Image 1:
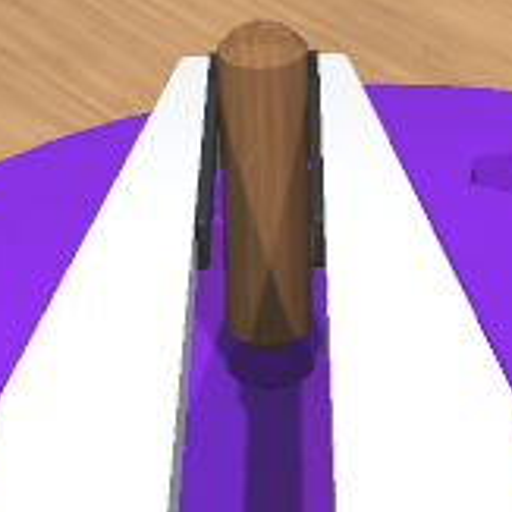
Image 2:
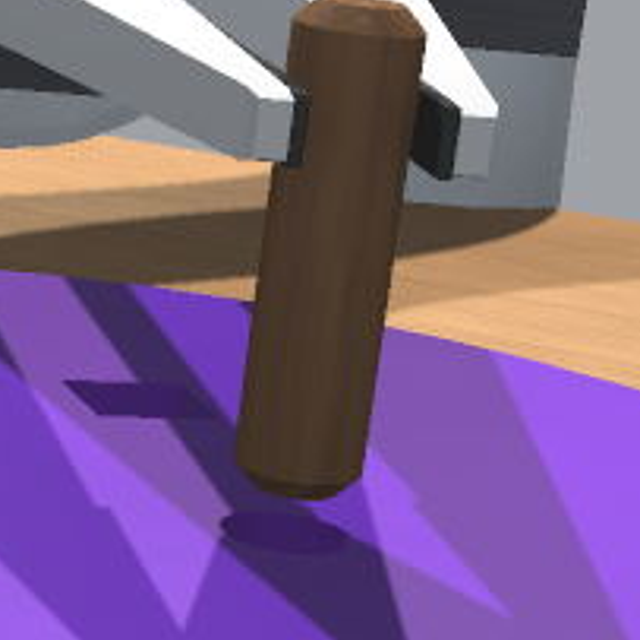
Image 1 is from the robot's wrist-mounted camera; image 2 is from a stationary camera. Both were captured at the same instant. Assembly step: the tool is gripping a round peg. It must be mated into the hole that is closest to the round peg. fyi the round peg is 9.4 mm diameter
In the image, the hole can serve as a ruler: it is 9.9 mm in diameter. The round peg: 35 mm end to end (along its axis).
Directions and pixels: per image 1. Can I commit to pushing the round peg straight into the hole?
Yes. It's lined up and straight, so push it straight in.
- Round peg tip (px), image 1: (269, 332)
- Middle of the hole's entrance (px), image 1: (271, 360)
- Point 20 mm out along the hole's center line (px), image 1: (267, 195)
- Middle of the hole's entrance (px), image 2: (286, 532)
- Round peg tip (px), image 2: (294, 487)
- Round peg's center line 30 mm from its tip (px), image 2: (352, 75)
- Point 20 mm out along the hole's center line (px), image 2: (323, 263)
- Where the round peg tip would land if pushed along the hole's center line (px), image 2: (288, 532)
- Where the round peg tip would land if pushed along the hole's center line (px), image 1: (270, 360)
